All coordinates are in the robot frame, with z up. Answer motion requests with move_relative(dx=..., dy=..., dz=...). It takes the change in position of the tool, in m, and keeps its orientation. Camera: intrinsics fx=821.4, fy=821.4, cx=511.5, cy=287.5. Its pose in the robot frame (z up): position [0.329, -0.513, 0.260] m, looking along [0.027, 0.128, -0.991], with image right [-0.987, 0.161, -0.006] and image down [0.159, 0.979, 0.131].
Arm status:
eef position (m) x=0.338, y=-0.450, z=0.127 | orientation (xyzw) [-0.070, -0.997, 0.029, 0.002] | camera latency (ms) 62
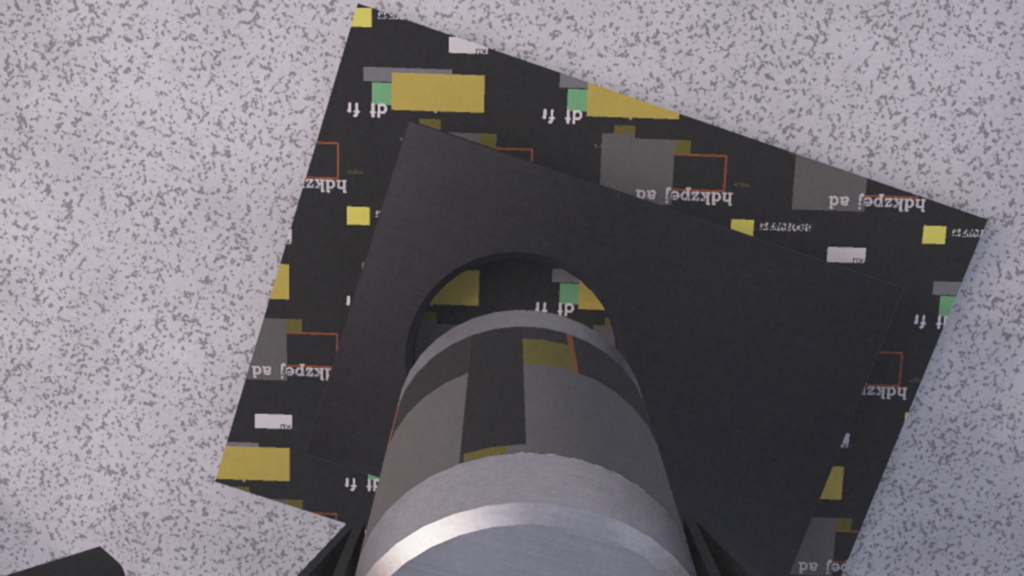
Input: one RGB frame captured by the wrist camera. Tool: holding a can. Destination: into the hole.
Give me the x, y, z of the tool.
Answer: x=0.338, y=-0.450, z=0.127
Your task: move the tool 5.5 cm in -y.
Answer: move_relative(dx=0.000, dy=-0.055, dz=0.000)
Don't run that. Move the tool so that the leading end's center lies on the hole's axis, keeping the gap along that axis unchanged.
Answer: move_relative(dx=0.001, dy=-0.002, dz=0.000)
